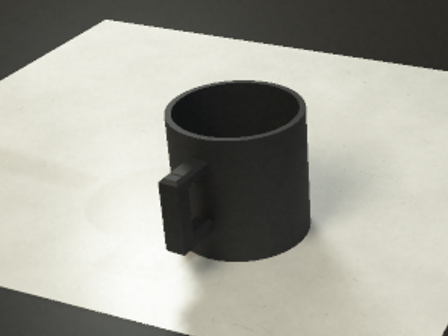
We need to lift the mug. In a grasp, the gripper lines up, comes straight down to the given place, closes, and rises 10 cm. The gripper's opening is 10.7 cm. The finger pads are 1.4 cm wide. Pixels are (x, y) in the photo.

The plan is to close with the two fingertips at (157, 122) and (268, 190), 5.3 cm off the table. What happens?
It's held firmly, and lifts cleanly.
